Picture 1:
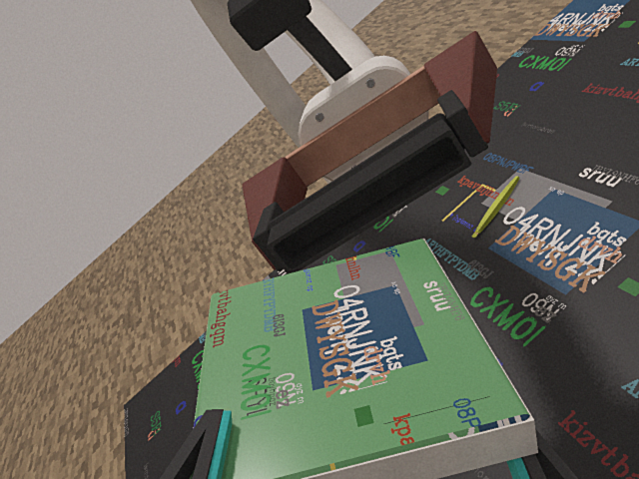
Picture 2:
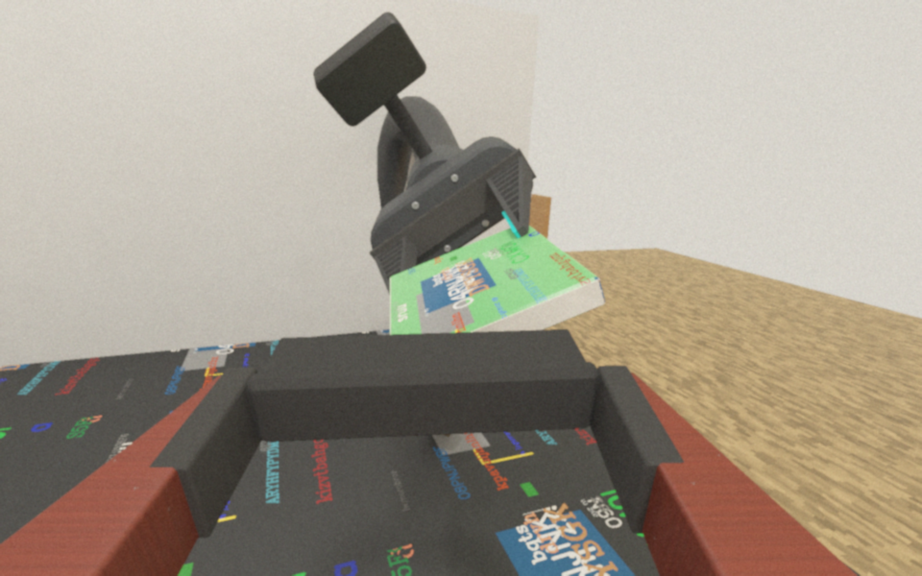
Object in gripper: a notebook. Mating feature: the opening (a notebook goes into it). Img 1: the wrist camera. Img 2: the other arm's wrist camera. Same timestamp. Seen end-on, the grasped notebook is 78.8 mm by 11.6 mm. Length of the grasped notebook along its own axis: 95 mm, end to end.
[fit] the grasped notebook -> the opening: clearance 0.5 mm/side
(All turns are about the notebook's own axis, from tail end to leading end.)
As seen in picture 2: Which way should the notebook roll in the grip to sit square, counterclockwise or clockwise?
Counterclockwise
